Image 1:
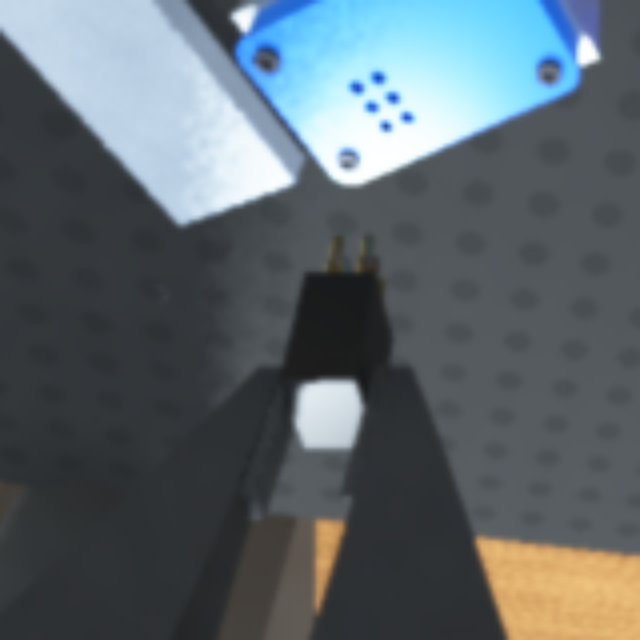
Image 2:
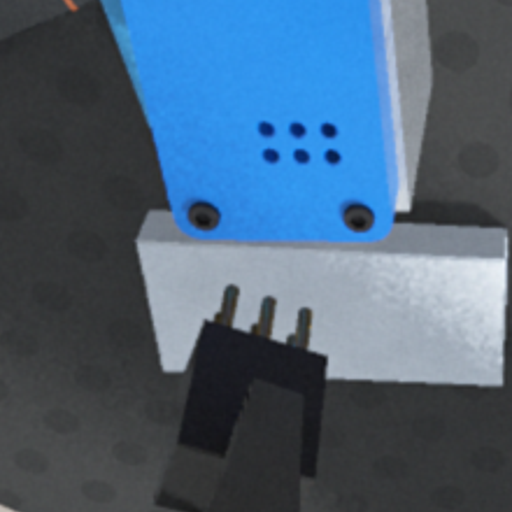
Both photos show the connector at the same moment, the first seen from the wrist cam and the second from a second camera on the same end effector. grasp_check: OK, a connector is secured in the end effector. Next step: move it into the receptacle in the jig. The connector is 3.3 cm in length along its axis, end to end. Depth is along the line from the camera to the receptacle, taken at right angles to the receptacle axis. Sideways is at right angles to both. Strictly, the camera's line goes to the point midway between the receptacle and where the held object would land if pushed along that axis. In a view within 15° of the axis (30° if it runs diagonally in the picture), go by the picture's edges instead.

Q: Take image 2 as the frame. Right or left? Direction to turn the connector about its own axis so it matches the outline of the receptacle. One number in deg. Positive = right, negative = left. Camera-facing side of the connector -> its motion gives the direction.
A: -26
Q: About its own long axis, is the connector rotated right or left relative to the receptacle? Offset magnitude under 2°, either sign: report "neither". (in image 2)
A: right
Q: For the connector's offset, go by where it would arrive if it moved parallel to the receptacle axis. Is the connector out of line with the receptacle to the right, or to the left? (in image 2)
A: right
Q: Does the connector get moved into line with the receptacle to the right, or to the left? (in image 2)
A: left
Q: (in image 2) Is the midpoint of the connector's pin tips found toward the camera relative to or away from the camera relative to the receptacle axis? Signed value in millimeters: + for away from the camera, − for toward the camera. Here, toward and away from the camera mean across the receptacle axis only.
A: -4
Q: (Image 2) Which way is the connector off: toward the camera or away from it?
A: Toward the camera, 4 mm.
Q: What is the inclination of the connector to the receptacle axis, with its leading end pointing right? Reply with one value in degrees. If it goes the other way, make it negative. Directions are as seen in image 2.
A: -4
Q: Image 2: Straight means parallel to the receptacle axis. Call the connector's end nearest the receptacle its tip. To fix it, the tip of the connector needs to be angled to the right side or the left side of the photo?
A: It needs to be angled to the right side.
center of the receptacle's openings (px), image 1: (382, 103)
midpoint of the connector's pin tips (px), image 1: (360, 261)
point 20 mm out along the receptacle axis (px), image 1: (364, 159)
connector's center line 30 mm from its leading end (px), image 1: (332, 398)
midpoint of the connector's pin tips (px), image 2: (263, 314)
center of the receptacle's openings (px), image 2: (298, 143)
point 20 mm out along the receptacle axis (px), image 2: (277, 213)
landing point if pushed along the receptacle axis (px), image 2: (316, 129)
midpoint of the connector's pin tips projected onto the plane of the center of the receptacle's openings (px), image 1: (403, 110)
